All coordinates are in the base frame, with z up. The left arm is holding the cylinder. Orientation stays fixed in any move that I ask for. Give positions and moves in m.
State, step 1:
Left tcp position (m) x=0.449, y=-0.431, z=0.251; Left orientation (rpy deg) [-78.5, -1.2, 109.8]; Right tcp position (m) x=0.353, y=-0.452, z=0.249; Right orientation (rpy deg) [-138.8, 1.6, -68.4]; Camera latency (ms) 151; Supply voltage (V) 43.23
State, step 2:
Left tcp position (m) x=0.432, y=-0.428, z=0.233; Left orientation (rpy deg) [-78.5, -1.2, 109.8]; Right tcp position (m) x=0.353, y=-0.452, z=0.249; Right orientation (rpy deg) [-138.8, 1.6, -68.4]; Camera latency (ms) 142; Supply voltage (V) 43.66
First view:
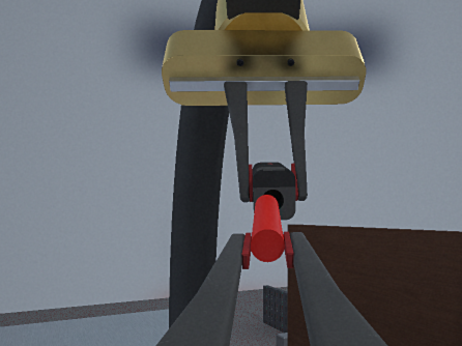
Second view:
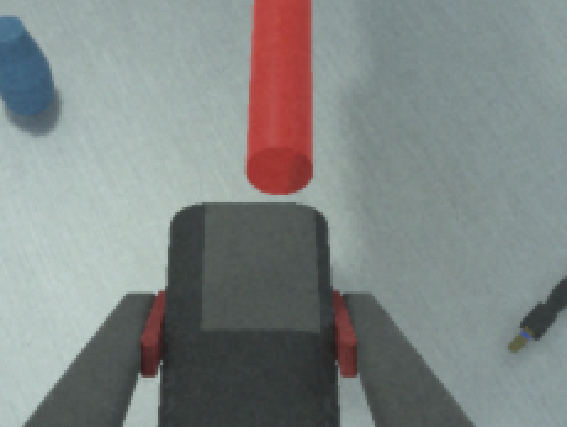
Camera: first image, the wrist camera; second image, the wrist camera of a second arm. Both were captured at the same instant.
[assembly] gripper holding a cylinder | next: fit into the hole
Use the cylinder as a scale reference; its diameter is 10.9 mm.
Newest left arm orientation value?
[-78.5, -1.2, 109.8]

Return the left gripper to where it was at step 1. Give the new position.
x=0.449, y=-0.431, z=0.251

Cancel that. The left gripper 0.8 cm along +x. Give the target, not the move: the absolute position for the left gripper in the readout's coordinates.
x=0.440, y=-0.428, z=0.233
